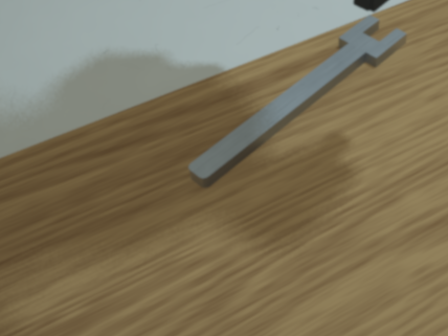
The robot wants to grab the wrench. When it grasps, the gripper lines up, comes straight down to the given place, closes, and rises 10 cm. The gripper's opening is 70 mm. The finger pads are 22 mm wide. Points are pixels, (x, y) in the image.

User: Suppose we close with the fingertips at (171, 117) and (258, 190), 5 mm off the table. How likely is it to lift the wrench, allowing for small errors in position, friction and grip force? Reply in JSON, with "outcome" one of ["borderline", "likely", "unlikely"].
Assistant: {"outcome": "borderline"}
